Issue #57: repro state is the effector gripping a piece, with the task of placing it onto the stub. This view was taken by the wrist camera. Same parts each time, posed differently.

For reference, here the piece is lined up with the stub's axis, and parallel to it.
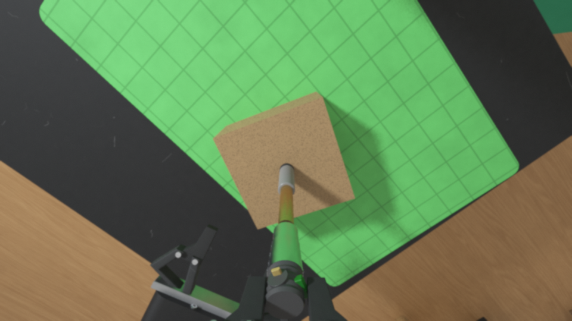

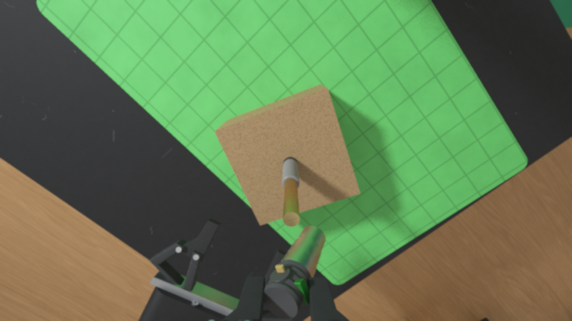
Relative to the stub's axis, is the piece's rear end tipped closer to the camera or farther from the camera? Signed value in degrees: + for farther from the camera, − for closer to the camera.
-3
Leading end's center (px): (313, 236)
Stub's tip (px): (291, 219)
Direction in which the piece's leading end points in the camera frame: [0.38, -0.30, 0.87]

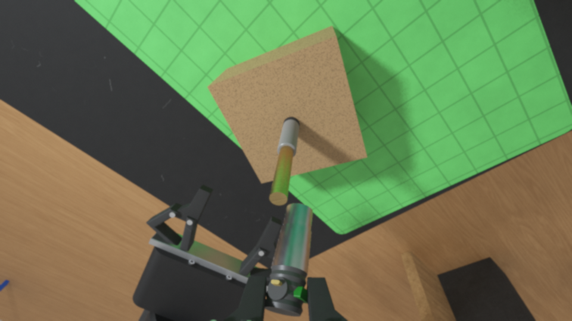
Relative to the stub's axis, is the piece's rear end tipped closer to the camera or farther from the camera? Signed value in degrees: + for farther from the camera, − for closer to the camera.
16
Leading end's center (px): (299, 209)
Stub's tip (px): (278, 198)
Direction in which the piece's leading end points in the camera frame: [0.18, -0.76, 0.62]

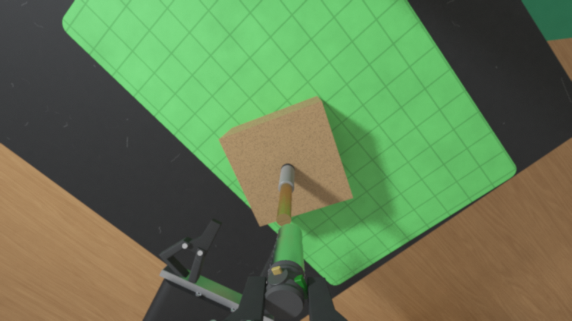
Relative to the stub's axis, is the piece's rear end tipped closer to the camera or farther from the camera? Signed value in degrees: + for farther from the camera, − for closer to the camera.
-1
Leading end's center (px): (290, 234)
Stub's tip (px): (283, 220)
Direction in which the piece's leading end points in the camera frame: [0.07, -0.32, 0.95]

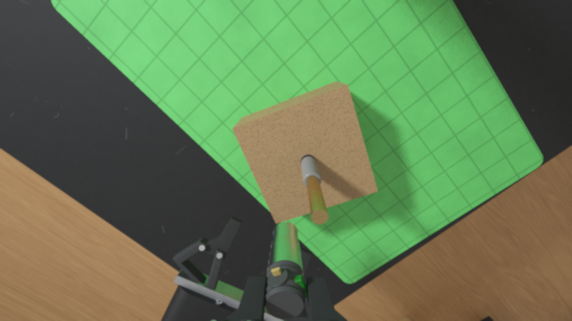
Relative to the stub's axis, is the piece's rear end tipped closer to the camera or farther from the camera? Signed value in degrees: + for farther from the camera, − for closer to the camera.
0
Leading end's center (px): (285, 232)
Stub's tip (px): (319, 217)
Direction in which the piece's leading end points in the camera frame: [0.01, -0.35, 0.94]

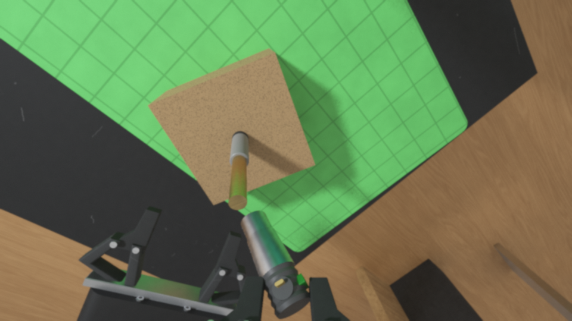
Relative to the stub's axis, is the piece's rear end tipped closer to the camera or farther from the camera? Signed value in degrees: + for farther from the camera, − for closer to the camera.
14
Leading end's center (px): (253, 219)
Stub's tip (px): (237, 202)
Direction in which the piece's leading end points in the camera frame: [-0.44, -0.62, 0.65]

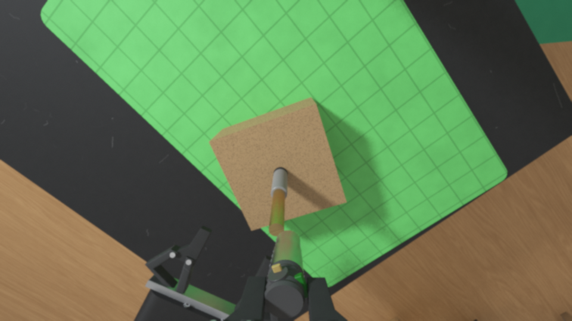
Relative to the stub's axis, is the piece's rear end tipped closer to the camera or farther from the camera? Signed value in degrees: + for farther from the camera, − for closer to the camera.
-9
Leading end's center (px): (288, 241)
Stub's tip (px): (276, 229)
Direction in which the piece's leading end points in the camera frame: [0.04, -0.19, 0.98]

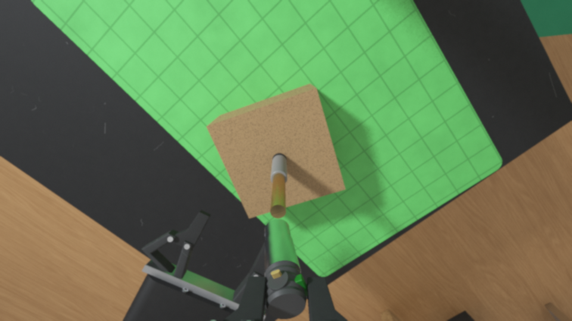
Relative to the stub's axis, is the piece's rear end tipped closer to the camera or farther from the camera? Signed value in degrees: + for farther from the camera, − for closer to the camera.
3
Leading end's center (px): (277, 228)
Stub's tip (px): (278, 211)
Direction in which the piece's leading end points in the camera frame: [-0.12, -0.41, 0.90]
